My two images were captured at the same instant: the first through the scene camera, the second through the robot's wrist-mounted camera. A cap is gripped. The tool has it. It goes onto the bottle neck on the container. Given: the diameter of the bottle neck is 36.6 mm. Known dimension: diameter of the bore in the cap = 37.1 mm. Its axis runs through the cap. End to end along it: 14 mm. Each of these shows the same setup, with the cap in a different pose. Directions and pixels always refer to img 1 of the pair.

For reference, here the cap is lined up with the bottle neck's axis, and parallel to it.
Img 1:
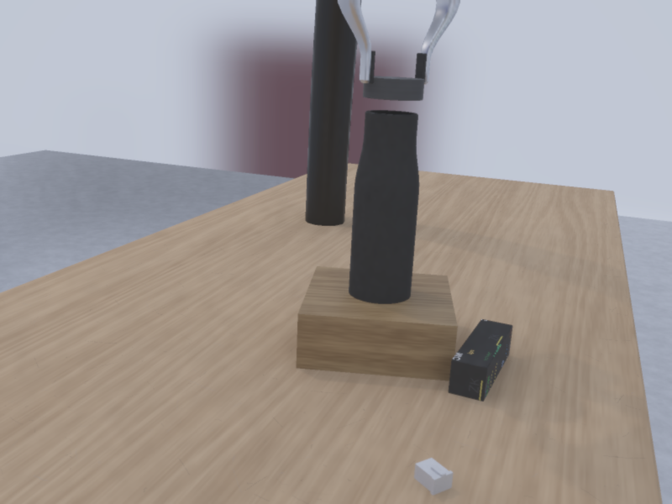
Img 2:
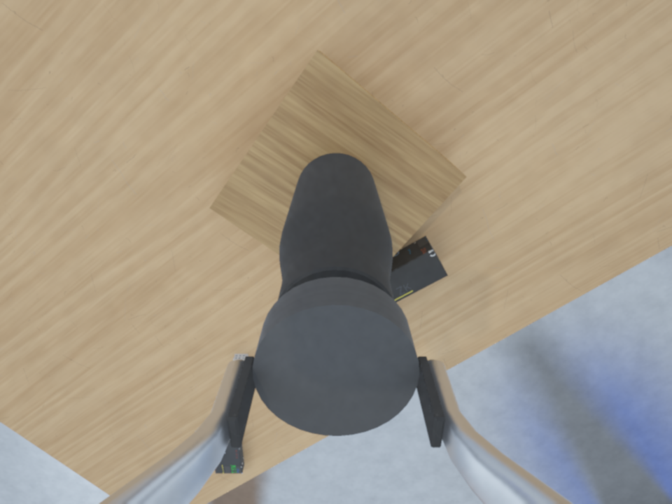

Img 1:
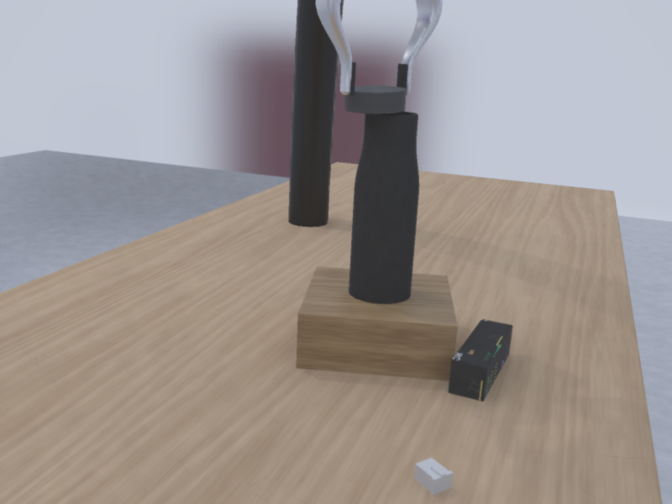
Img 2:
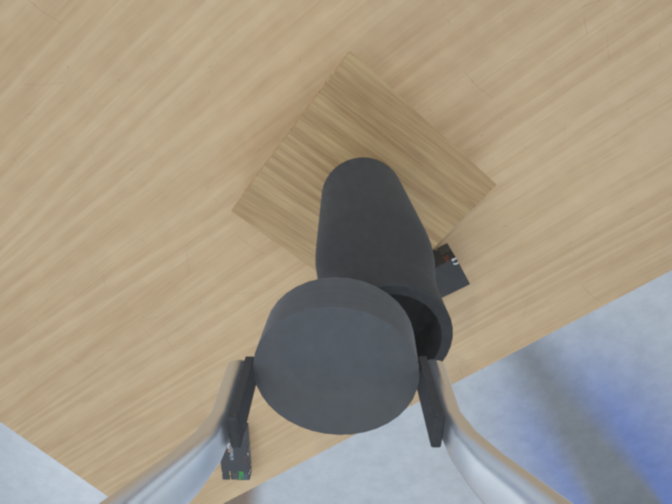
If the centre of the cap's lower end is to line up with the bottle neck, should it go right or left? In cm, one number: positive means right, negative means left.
1.17
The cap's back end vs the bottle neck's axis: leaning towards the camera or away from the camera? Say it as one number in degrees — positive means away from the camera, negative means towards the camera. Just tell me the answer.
-4
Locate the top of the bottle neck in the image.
x=391, y=112

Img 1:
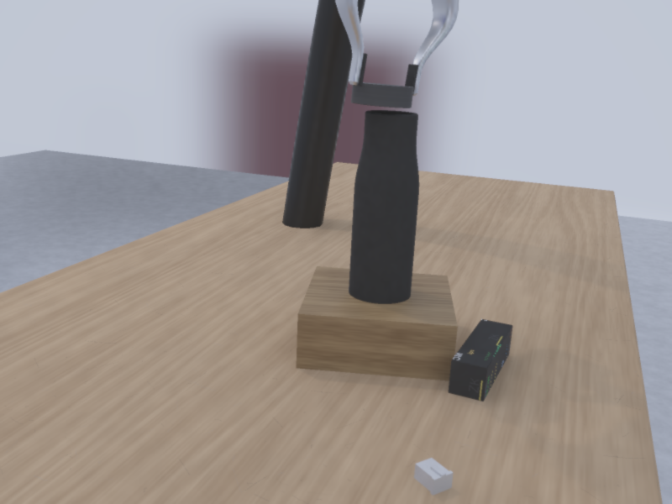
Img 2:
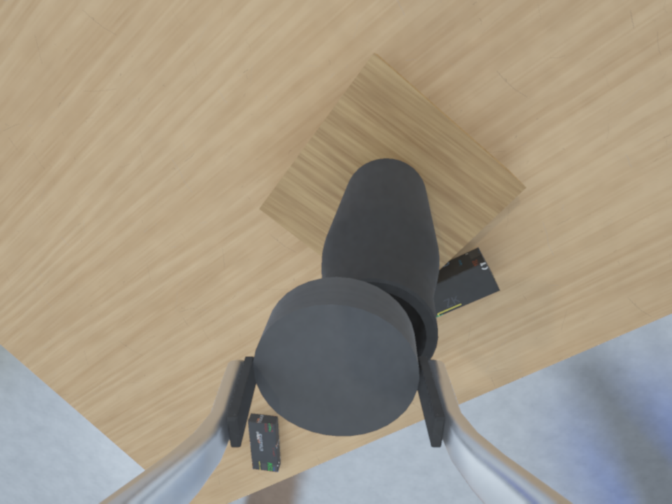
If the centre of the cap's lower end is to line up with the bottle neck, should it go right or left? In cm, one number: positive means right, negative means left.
0.76
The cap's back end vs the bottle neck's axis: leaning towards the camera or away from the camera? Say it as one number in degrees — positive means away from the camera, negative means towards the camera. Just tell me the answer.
2
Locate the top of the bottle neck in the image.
x=391, y=112
